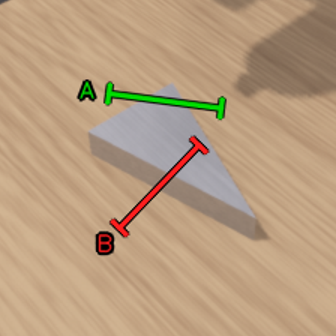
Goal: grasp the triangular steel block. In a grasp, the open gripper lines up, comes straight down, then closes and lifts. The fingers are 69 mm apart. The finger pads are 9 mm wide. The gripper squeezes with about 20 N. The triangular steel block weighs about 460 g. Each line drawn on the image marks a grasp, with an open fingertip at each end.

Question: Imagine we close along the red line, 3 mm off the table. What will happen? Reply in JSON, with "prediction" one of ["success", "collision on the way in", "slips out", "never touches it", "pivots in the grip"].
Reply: {"prediction": "collision on the way in"}
